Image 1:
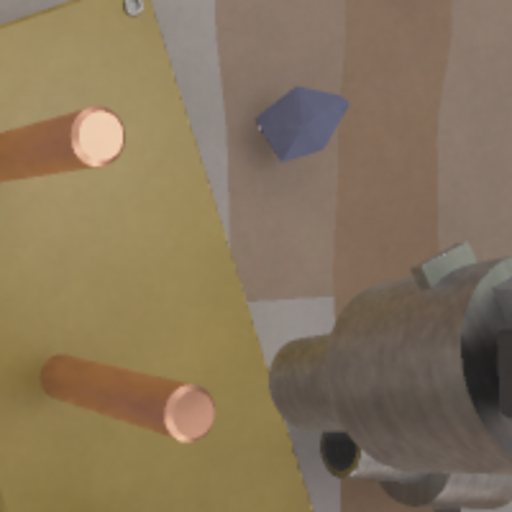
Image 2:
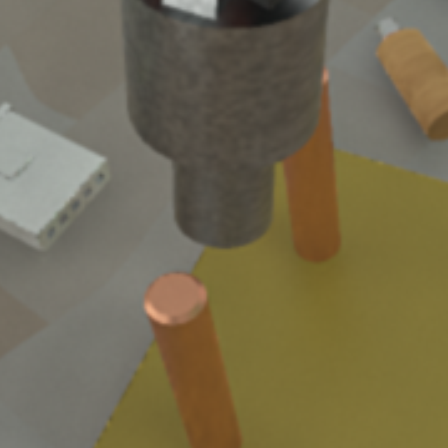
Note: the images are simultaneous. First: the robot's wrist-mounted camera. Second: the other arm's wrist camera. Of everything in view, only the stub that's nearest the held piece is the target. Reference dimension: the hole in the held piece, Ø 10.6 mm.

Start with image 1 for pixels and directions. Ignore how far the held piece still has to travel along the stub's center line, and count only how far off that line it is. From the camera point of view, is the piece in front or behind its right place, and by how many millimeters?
Behind, 5.0 mm
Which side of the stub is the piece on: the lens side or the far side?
the far side
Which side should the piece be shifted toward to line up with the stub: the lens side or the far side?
the lens side
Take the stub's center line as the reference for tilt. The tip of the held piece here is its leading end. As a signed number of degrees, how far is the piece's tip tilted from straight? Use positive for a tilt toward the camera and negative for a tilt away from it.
-3°
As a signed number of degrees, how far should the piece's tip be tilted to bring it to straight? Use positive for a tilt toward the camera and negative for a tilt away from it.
+3°
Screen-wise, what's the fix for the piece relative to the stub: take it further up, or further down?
Take it further down on the screen.
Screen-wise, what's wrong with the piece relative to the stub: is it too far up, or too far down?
It's too far up on the screen.
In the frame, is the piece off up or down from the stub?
up
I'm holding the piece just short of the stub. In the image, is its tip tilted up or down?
Down
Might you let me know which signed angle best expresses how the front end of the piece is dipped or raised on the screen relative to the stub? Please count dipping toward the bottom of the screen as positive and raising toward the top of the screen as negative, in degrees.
+10°
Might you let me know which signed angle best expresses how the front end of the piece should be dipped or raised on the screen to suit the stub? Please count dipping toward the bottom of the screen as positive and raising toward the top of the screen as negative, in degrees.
-10°
